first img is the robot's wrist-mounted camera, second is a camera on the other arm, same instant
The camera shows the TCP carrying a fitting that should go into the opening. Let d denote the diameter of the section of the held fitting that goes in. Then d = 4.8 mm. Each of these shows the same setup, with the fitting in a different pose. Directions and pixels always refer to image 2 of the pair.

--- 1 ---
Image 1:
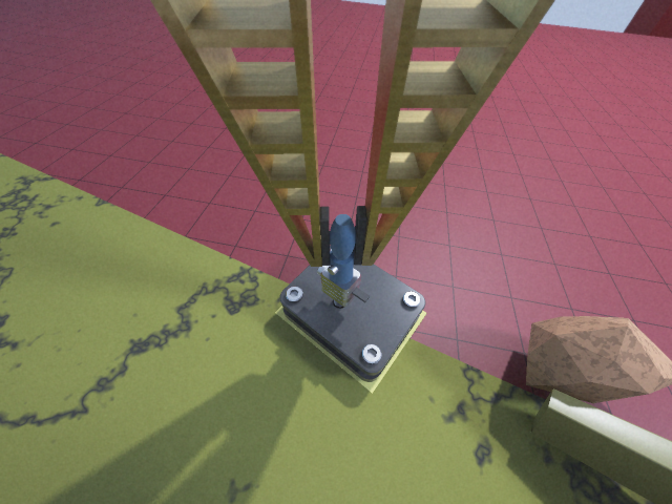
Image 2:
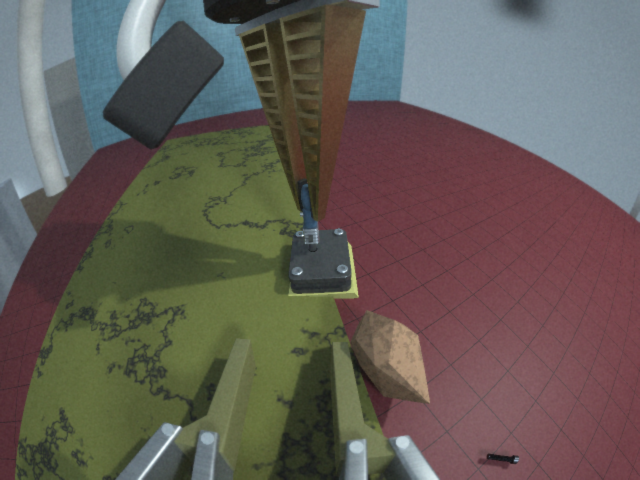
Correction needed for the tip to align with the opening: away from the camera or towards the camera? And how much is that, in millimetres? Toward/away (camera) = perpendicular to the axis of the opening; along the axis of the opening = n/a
0.0 mm
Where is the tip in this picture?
(313, 249)
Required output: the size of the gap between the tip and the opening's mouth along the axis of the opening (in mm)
0.1 mm

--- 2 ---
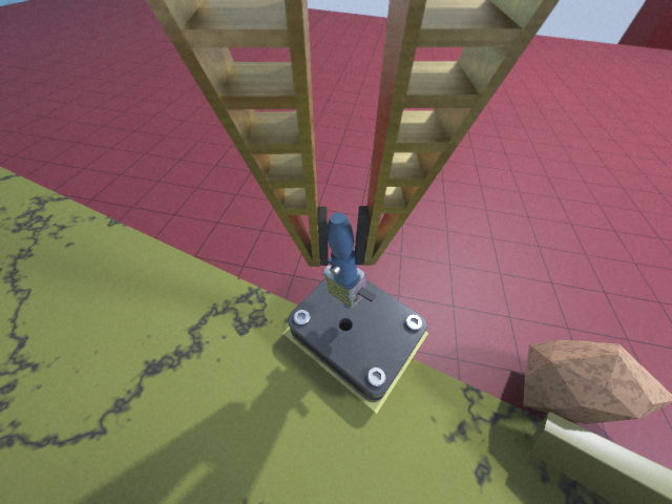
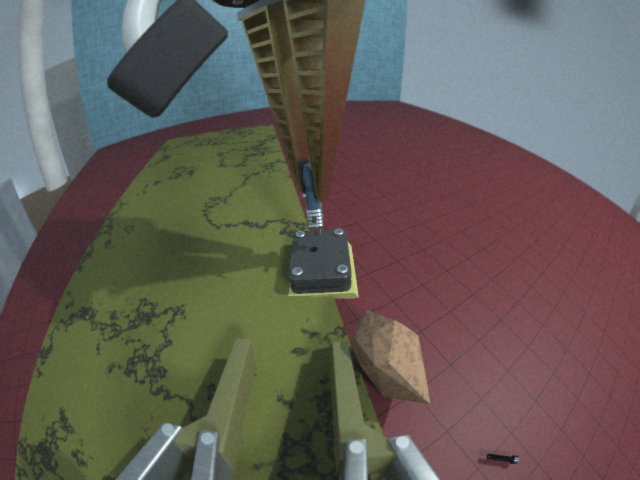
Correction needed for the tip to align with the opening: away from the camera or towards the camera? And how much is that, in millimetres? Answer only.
towards, 1.2 mm
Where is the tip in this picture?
(317, 234)
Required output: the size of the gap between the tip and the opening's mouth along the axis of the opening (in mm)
10.7 mm

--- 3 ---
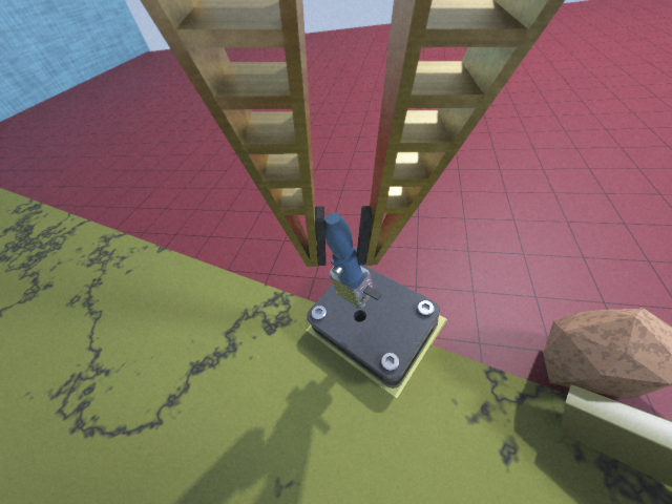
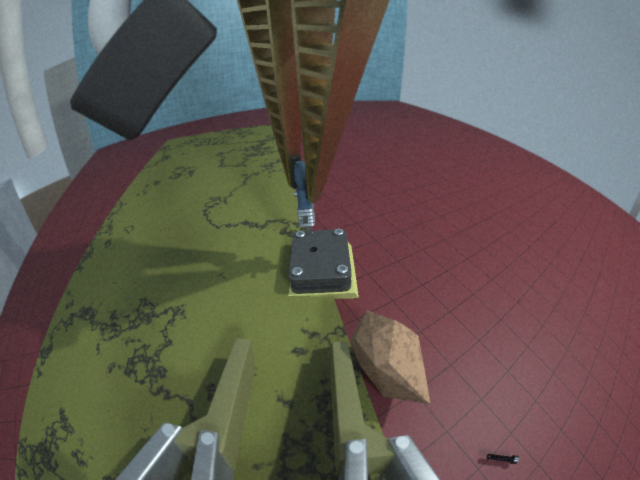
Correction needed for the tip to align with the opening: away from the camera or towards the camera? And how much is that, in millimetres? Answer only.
away, 2.8 mm
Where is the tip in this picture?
(309, 233)
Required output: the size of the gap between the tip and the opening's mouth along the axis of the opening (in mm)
15.4 mm

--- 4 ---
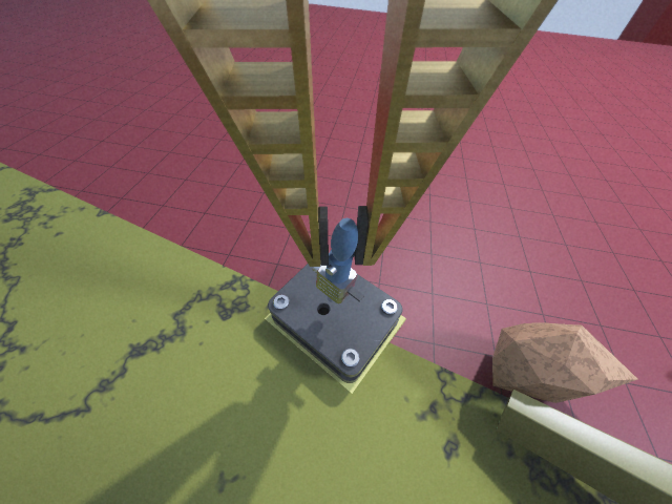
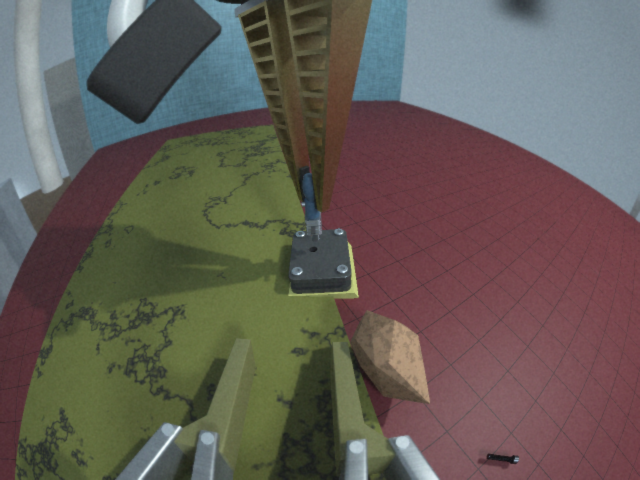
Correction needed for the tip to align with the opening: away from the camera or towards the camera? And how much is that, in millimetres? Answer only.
away, 3.2 mm
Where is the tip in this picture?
(315, 239)
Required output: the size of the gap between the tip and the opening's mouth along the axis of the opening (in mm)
10.6 mm

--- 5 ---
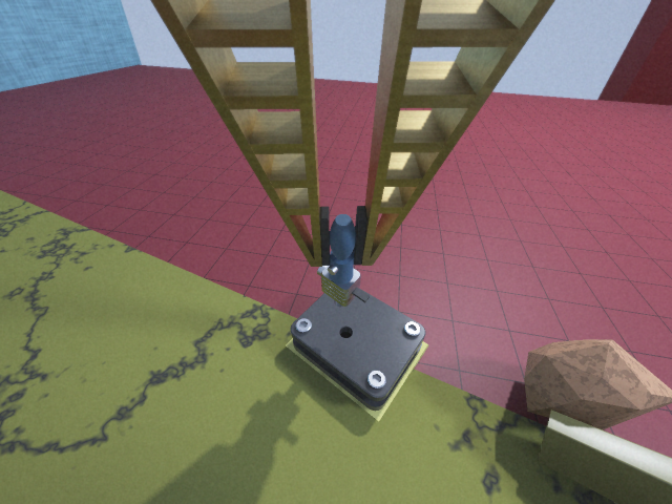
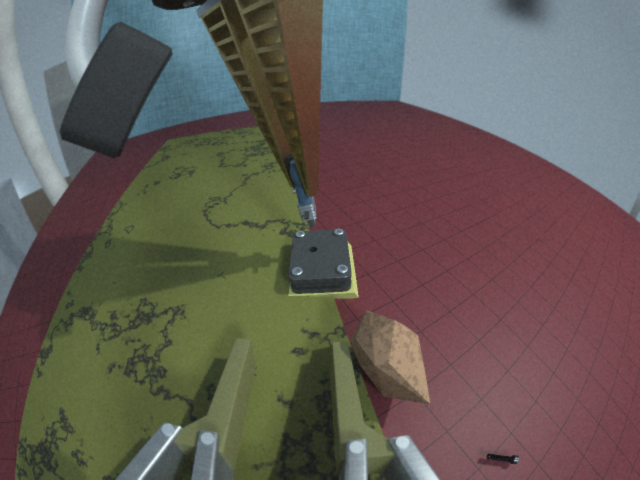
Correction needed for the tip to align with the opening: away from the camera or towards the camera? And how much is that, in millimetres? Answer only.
towards, 3.6 mm
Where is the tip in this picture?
(312, 224)
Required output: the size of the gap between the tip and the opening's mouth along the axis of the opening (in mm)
16.9 mm
